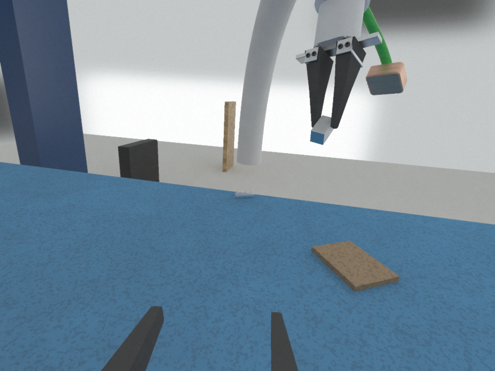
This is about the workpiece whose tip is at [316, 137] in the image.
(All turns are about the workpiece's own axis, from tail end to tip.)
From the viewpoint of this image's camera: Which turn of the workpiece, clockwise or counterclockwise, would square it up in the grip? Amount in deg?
counterclockwise, 22°
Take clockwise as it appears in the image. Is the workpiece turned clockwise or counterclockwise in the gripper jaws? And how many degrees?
clockwise, 22°
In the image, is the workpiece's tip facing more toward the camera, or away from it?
toward
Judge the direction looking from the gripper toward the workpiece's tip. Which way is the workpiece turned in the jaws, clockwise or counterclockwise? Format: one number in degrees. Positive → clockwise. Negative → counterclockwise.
-22
